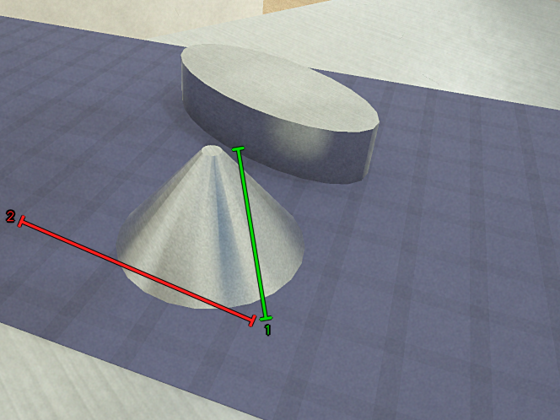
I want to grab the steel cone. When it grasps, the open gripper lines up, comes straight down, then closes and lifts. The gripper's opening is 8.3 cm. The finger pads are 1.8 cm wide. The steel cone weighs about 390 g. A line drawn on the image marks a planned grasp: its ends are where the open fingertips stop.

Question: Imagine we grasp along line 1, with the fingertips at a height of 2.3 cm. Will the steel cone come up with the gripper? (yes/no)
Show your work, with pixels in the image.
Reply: Open fingertips: (238, 148) and (265, 318)
Way in: clear.
The fingers overlap it by 1.4 cm from their tips.
They meet a corner or a slope.
That's too steep for friction to hold.
Answer: no
